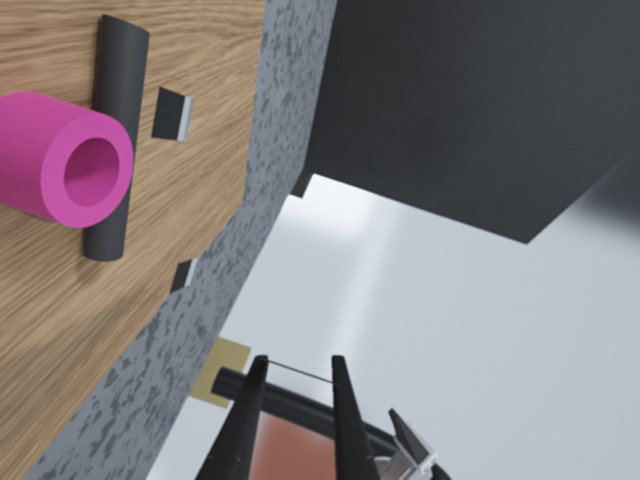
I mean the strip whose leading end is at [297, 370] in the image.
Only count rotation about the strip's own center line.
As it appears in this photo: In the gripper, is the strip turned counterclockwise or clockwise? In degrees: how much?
17° clockwise
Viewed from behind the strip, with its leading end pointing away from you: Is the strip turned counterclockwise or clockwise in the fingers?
Clockwise
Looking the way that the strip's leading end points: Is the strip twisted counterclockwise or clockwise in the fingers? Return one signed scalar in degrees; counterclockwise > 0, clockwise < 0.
-17
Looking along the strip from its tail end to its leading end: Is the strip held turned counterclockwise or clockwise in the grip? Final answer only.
Clockwise
